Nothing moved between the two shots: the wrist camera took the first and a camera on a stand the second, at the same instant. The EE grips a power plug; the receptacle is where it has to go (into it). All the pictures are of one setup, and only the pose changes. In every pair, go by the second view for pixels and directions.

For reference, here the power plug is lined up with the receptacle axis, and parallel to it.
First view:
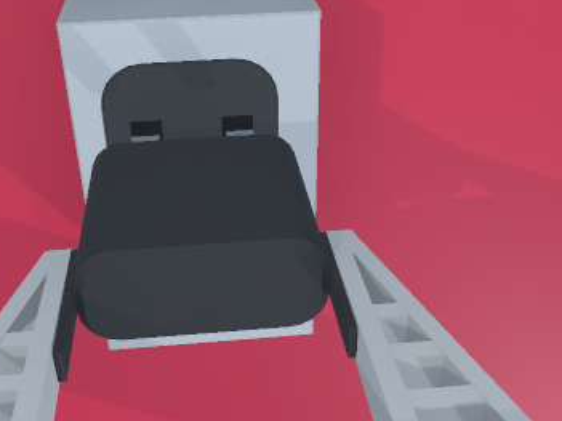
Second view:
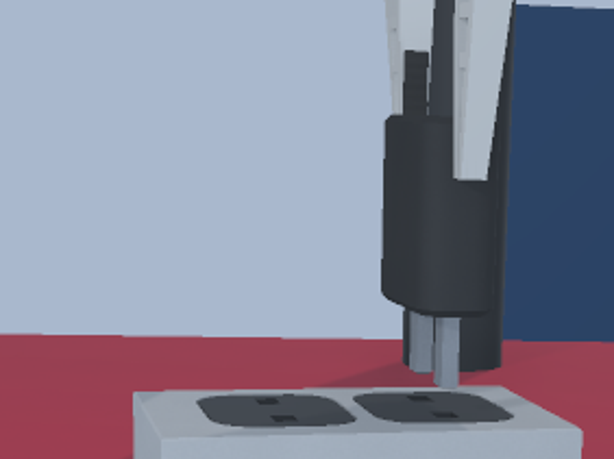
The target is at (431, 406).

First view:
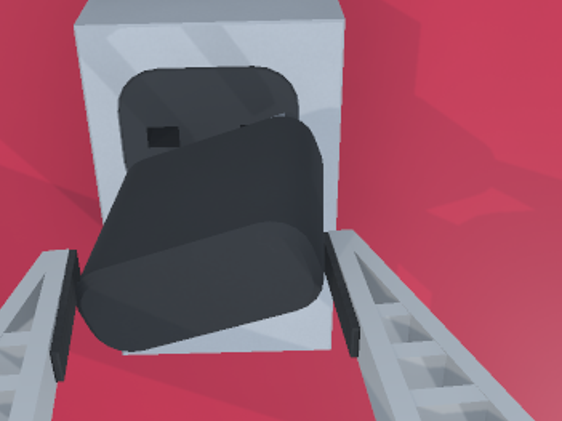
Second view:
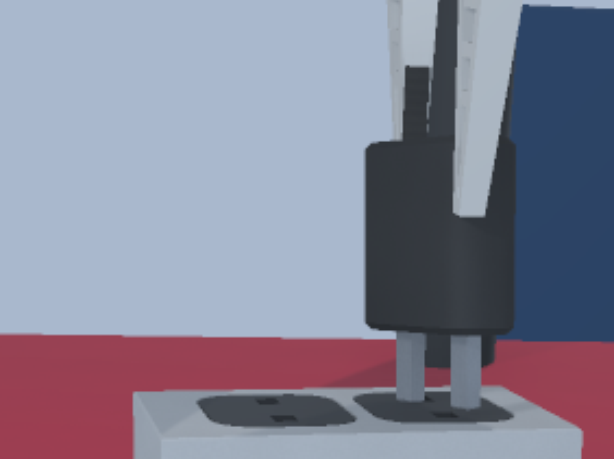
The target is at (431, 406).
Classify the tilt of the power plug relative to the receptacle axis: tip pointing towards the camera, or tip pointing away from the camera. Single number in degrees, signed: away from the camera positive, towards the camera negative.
-5
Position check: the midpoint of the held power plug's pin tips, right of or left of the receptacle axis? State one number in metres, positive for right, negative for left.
0.001
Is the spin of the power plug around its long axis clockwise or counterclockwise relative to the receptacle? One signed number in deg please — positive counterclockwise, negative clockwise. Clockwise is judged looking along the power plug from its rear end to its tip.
20
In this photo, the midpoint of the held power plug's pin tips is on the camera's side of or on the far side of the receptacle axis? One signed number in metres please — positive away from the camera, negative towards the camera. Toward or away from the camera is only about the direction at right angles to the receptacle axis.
-0.005
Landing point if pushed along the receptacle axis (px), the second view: (437, 410)
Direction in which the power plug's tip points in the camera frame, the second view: [-0.01, 0.99, 0.15]
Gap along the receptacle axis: 0.001 m

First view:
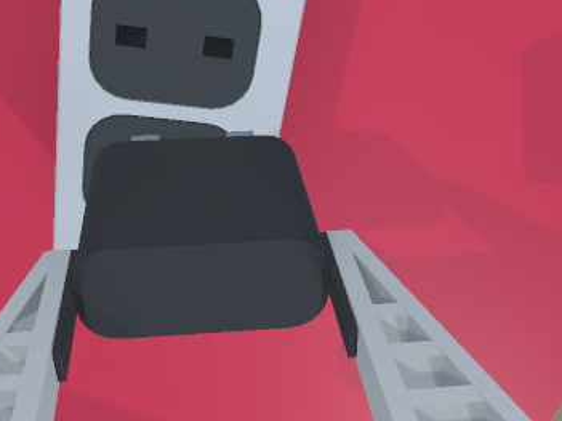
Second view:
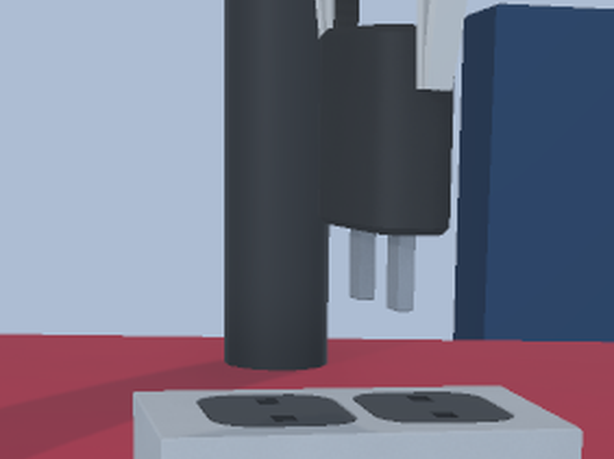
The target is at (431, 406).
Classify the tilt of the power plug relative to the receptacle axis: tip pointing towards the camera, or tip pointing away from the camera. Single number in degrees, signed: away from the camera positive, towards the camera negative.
0
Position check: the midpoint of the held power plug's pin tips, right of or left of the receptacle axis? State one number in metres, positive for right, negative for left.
-0.013
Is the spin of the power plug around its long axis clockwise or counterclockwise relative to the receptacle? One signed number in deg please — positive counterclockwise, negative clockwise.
10
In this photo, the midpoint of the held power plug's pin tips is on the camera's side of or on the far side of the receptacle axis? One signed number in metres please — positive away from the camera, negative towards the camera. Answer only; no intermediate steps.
-0.009
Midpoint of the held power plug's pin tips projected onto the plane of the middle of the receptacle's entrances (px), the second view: (377, 411)
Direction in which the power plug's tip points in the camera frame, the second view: [-0.04, 0.97, 0.23]
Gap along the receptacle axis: 0.025 m
